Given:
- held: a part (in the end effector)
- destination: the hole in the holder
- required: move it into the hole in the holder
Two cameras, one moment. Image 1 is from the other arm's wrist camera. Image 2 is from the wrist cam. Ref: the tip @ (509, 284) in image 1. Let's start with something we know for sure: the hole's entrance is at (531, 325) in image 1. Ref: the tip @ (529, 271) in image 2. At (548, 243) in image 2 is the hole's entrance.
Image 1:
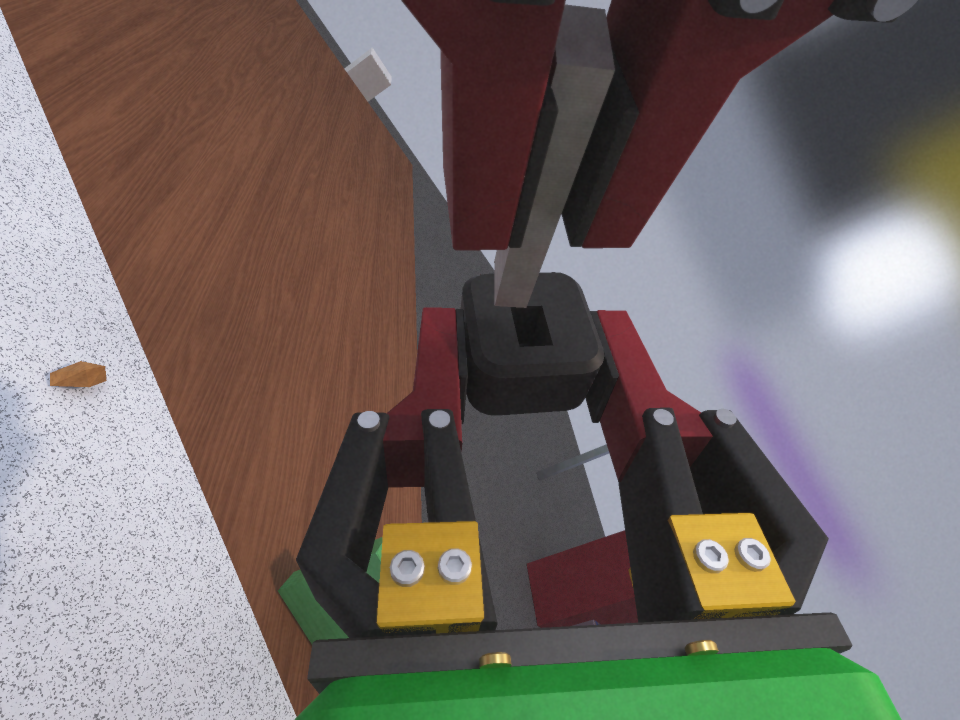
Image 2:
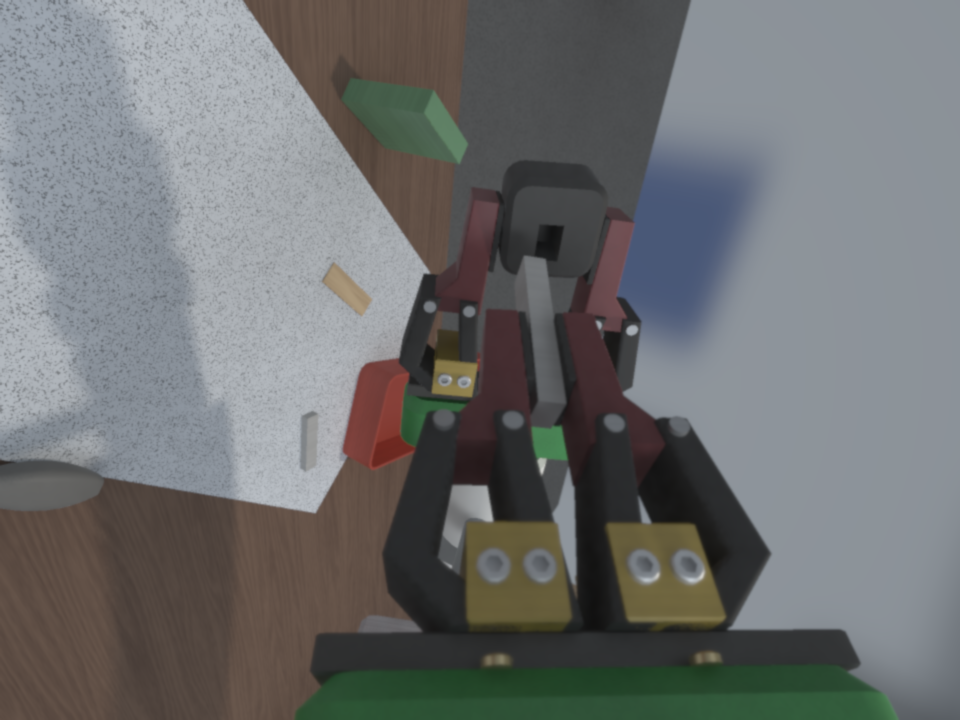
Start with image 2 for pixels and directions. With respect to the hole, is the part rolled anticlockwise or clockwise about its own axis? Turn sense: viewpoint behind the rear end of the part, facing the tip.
clockwise
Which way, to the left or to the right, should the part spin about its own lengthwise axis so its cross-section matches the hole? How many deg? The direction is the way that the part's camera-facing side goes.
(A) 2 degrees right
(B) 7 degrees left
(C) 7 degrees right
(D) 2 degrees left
B
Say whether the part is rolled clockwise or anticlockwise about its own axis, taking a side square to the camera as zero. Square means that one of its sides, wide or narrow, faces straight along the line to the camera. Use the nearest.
clockwise
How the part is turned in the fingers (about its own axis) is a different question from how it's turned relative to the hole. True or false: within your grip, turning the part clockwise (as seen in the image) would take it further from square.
True
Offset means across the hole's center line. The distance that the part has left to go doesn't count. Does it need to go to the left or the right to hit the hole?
right
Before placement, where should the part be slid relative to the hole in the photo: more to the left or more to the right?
It should be slid more to the right.
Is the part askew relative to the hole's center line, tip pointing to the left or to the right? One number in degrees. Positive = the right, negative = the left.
6
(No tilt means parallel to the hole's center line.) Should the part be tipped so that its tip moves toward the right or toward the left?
Its tip should move toward the left.
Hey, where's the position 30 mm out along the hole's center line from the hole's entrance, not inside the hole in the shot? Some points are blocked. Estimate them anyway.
(563, 286)
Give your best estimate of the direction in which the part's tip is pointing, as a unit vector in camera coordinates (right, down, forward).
[-0.01, -0.77, 0.63]
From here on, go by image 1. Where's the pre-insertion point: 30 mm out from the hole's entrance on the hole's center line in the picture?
(556, 233)
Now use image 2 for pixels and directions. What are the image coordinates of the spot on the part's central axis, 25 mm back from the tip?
(535, 327)
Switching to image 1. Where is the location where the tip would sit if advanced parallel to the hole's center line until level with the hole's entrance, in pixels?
(500, 333)
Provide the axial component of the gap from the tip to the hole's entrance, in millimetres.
17.6
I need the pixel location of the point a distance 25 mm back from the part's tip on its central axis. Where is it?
(532, 207)
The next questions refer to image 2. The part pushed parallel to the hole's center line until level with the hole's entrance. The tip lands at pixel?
(523, 247)
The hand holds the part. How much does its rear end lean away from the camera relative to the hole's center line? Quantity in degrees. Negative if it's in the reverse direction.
11
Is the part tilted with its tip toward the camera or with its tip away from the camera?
It's tilted 11° with its tip toward the camera.
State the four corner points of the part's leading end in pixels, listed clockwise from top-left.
(523, 255), (545, 259), (534, 286), (514, 283)
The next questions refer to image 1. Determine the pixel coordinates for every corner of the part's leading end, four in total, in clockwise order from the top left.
(494, 261), (524, 263), (526, 307), (494, 305)
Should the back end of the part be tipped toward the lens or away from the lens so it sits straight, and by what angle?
Away from the lens, 12°
